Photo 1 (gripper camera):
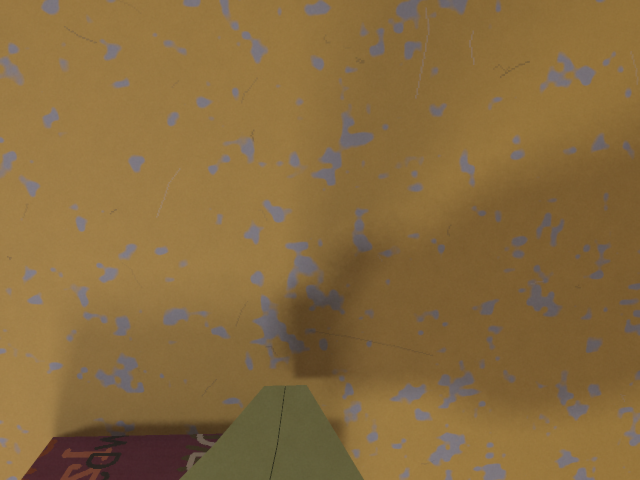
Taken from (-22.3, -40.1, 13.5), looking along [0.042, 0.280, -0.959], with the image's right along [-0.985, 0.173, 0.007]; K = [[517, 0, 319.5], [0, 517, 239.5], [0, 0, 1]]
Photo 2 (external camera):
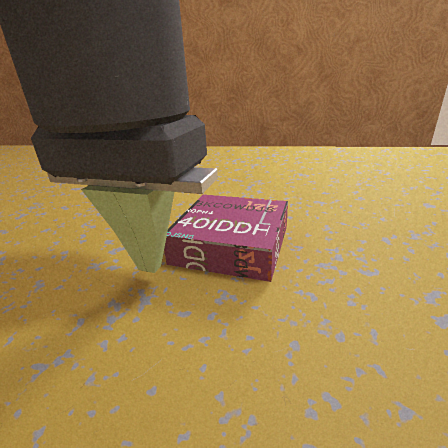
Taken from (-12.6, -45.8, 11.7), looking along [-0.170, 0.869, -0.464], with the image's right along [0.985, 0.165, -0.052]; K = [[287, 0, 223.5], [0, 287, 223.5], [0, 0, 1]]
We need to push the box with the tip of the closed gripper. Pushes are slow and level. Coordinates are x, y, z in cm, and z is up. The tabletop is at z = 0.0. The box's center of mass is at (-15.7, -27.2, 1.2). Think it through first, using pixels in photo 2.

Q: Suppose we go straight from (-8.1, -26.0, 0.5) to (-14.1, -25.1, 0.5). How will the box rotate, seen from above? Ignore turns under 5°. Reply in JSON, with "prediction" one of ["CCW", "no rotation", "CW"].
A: Center of mass: (231, 230)
Path: (333, 235) to (254, 226)
Looking along the push, its line passes 2.3 cm right of the center of mass.
Pushing on the right turns it counterclockwise.
Answer: {"prediction": "CCW"}
